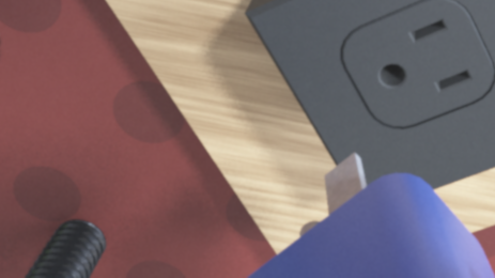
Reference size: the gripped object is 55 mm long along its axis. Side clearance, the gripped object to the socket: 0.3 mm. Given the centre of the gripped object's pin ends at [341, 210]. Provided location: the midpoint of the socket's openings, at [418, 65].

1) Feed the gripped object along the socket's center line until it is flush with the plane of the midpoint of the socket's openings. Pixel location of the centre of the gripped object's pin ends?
[355, 99]
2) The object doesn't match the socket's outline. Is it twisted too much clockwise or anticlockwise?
anticlockwise
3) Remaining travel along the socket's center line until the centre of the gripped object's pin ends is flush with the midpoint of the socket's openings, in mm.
34.9 mm
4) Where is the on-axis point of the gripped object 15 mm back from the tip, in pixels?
[349, 268]
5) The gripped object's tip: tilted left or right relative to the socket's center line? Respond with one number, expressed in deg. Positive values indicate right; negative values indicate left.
-9
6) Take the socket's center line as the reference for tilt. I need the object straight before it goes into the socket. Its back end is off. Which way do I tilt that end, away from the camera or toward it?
Away from the camera.
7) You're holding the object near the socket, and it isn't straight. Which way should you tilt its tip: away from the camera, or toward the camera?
toward
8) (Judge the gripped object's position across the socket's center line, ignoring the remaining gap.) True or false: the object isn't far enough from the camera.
False
